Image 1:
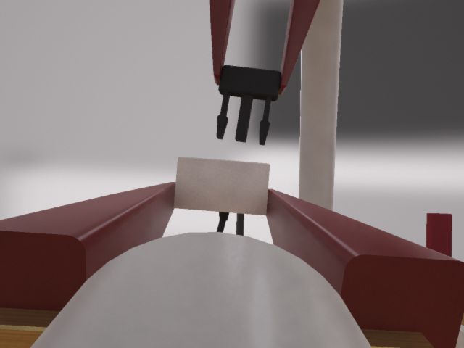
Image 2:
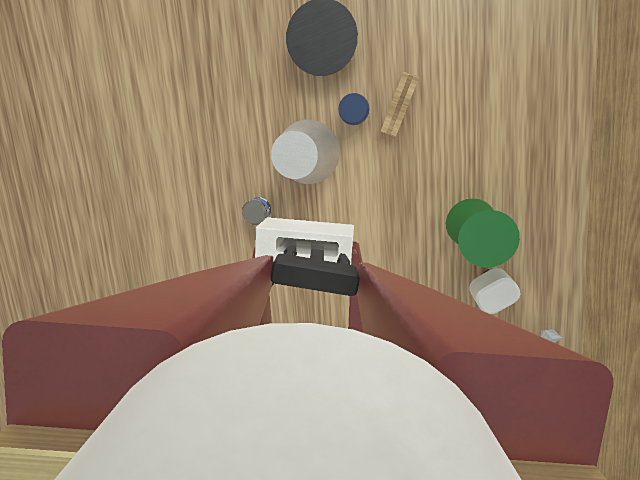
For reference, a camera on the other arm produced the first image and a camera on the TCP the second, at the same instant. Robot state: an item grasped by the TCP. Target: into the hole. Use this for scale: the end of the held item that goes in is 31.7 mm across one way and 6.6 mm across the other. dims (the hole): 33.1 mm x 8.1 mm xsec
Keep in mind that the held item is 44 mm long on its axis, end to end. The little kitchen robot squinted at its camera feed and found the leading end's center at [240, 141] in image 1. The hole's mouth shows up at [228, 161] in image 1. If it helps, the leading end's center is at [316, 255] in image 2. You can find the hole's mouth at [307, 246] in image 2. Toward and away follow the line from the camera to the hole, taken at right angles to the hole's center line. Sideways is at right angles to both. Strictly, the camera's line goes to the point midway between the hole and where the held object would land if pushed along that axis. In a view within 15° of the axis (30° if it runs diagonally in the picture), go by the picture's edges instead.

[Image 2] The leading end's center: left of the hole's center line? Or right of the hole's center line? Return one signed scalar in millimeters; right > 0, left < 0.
6.2

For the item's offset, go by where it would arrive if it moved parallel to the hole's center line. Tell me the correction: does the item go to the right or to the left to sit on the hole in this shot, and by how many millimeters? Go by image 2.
To the left, 6.2 millimeters

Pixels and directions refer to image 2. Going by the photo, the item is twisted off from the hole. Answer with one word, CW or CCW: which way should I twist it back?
CCW

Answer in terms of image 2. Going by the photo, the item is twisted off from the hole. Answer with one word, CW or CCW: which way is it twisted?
CW

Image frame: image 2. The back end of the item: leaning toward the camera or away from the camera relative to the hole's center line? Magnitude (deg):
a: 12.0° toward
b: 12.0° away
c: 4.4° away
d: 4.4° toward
d

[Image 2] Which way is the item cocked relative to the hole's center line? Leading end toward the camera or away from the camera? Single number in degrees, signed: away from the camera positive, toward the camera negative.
4.4

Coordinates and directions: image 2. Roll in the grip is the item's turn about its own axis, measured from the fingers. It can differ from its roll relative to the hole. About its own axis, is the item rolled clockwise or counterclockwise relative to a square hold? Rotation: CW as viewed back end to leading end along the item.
clockwise
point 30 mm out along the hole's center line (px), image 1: [232, 111]
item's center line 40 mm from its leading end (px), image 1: [250, 76]
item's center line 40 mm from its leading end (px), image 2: [315, 276]
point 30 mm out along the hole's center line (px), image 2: [299, 262]
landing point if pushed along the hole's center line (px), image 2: [319, 249]
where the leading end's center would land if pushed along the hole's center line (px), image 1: [238, 162]

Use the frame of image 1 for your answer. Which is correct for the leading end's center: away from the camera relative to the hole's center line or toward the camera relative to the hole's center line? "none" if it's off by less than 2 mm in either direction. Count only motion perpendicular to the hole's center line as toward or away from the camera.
none

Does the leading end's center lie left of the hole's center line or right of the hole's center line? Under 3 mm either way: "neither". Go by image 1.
right

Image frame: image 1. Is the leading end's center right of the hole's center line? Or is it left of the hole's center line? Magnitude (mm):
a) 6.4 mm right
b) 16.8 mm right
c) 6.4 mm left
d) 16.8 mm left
a
